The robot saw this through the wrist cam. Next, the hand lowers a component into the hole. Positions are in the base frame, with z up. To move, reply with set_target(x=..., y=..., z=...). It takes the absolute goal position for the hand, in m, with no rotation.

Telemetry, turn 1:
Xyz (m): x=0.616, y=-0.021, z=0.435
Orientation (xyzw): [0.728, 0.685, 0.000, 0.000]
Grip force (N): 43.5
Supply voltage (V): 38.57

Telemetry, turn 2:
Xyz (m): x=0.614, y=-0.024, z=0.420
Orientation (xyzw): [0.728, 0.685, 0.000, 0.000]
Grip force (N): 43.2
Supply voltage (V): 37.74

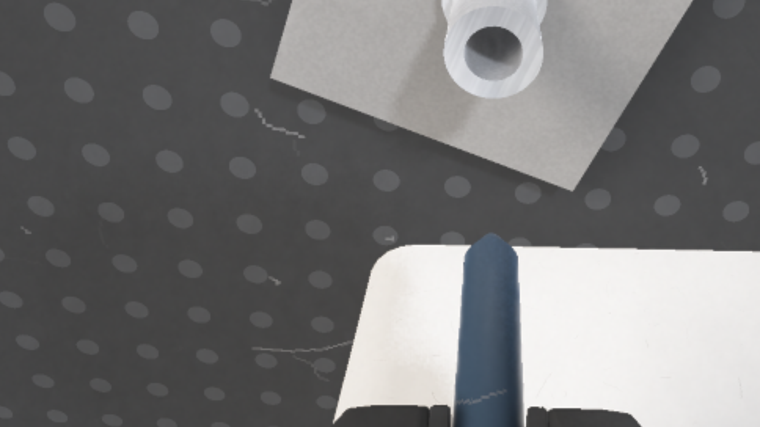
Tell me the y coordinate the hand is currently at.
-0.024

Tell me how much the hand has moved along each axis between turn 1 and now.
x=-0.002, y=-0.003, z=-0.015
